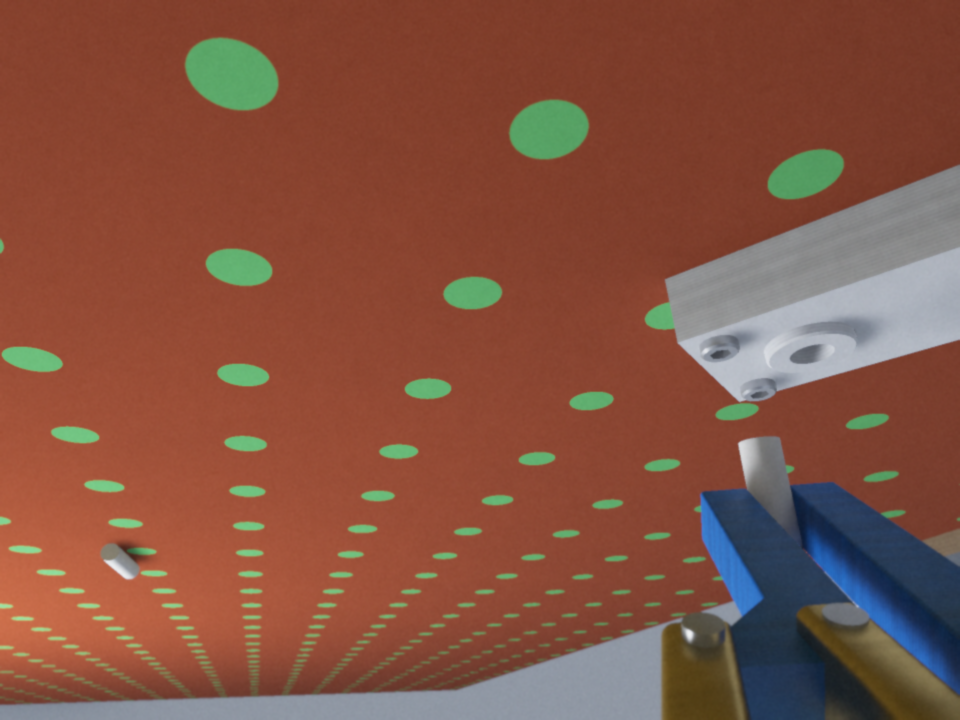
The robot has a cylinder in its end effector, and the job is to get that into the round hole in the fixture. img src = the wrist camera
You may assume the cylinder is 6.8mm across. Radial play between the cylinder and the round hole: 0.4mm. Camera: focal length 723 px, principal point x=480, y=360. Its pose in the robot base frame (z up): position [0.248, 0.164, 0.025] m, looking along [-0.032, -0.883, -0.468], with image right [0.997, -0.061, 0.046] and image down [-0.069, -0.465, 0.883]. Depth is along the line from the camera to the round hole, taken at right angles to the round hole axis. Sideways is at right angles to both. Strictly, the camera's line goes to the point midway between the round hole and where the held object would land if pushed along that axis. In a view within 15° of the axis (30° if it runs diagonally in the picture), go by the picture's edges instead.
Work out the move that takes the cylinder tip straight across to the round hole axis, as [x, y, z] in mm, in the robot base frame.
[12.5, 1.5, 0.0]
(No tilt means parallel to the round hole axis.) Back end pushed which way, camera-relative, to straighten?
Toward the camera.
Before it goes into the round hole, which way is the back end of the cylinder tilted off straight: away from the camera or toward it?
The back end is tilted 7° away from the camera.
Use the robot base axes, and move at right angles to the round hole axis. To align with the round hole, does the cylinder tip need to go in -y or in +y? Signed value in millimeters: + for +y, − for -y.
+1.5
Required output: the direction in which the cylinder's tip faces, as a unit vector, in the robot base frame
[-0.01, 0.13, -0.99]
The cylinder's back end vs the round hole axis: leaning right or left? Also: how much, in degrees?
left, 2 deg
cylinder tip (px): x=759, y=441
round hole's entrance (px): x=811, y=354
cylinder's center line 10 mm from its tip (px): x=770, y=499
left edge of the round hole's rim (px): x=789, y=359
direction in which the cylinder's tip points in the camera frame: [-0.06, -0.94, 0.35]
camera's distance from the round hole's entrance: 14.4 cm
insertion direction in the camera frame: [-0.05, -0.88, 0.47]
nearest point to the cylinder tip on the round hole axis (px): x=835, y=433
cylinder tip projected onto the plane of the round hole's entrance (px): x=740, y=363
